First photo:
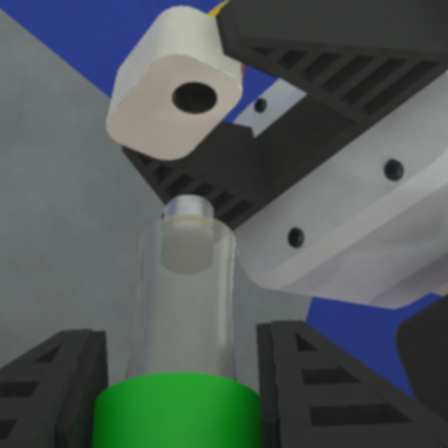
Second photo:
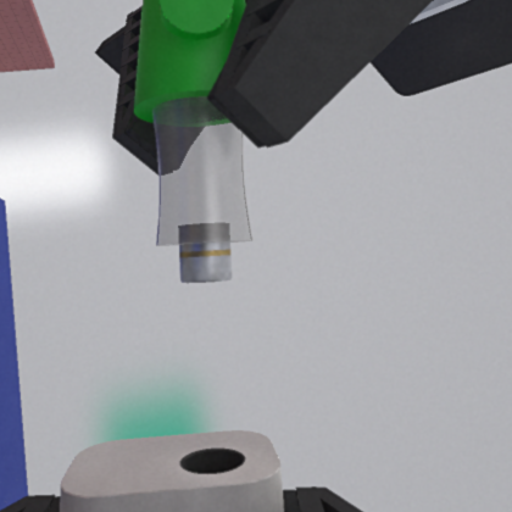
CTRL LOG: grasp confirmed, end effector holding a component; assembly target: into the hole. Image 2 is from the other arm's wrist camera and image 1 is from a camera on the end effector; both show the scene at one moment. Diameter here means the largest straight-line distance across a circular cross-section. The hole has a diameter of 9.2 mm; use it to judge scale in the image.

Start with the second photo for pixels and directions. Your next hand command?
It's lined up and straight, so guide it straight in.
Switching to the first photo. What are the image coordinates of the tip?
(189, 209)
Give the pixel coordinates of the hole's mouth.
(194, 98)
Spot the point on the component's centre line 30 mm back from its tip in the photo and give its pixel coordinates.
(178, 425)
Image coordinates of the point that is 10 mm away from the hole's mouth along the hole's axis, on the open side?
(192, 135)
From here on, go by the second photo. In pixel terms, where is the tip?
(206, 281)
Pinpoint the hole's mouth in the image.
(212, 460)
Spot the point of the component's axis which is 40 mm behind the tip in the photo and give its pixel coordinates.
(195, 46)
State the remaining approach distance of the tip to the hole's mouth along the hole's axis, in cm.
2.61 cm
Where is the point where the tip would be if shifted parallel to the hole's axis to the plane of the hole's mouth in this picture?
(214, 459)
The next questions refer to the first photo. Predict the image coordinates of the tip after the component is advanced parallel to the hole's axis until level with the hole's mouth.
(194, 97)
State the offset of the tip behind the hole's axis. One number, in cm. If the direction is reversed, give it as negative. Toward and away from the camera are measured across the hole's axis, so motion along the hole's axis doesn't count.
-0.03
